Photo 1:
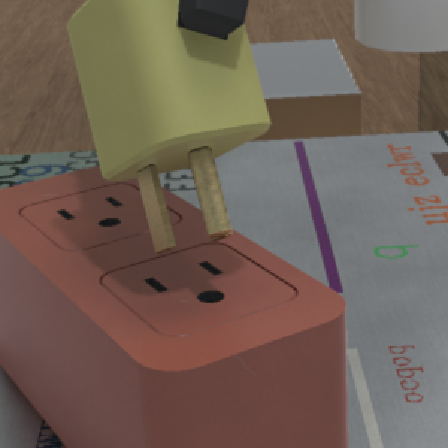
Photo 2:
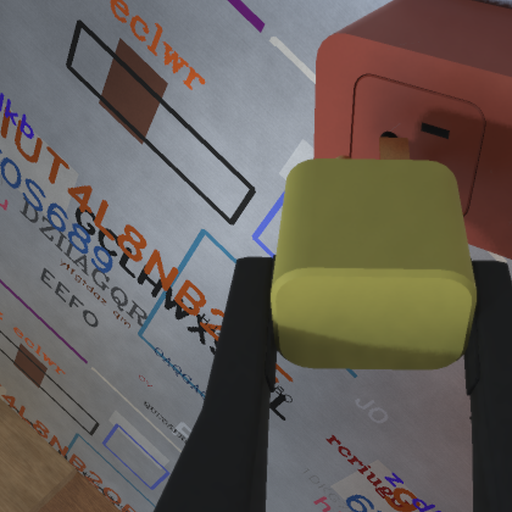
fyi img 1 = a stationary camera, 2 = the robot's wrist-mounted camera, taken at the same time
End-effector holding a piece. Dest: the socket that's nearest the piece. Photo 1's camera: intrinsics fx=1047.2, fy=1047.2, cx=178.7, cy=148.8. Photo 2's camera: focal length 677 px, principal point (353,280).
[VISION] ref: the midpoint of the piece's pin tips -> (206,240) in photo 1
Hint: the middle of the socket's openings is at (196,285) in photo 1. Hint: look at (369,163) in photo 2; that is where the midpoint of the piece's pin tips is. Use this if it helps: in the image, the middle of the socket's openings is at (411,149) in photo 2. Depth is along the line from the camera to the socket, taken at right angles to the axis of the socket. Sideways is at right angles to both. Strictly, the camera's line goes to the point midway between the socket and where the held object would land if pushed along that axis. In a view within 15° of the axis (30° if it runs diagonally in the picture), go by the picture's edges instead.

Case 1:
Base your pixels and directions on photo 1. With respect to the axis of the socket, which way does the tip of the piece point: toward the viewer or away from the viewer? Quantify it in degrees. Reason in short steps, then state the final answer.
If it were straight, the piece would be seen about 66° from end-on
It's seen about 93° from end-on
Its tail end leans 93 - 66 = 27° away from the viewer, so its tip points toward the viewer
Answer: toward, 27°
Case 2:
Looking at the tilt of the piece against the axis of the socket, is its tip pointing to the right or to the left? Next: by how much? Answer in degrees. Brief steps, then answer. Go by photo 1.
Tip at (206,240)
30 mm back along its center line: (169,91)
If it were straight, that would be at (196,90)
The difference has a component of 28.3 px to the left
At about 5.29 px/mm, that's 28.3 / 5.29 = 5.3 mm
Its tail end leans asin(5.3 / 30) = 10° that way, so its tip points to the right
Answer: right, 10°
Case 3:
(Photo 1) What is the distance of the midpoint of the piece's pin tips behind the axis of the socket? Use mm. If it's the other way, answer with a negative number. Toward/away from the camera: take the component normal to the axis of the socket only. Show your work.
Photo 1: tip at (206,240), socket at (196,285)
Photo 2: tip at (369,163), socket at (411,149)
Let g be the gap along the axis, d the offset away from photo 1's camera, and s the offset to the right in photo 1
s ≈ 2.6 mm
In photo 1 it looks 8.4 mm out along the axis: 0.89 g + 0.45 d = 8.4
In photo 2 it looks -4.2 mm across the axis (down is positive): 0.99 d + 0.11 s = -4.2
Solving: g = 11.7 mm, d = -4.5 mm
Answer: -4.5
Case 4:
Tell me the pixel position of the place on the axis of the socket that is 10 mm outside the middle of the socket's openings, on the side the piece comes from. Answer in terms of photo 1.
(192,239)
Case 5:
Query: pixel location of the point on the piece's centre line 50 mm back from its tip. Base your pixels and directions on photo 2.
(372,323)
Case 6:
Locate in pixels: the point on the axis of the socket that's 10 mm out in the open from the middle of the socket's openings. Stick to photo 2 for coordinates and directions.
(392,166)
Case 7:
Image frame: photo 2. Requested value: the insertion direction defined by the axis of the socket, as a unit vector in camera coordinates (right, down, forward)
[0.49, -0.54, 0.69]
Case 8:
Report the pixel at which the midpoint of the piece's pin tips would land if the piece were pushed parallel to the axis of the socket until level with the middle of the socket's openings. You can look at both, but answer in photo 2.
(392,143)
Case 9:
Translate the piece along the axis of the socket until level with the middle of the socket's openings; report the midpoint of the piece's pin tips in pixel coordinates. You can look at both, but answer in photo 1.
(209,295)
